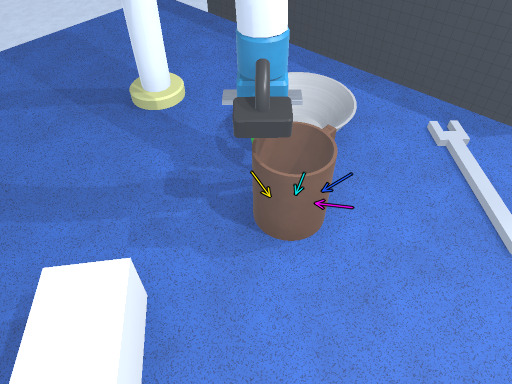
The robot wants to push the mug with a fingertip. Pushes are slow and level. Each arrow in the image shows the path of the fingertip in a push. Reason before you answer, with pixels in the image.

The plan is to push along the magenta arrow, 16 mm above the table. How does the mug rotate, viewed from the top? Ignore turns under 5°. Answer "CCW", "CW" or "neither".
Center of mass: (294, 184)
Path: (352, 207) to (315, 203)
The line of the push goes through the center of mass.
That leaves almost no lever to turn it.
Answer: neither
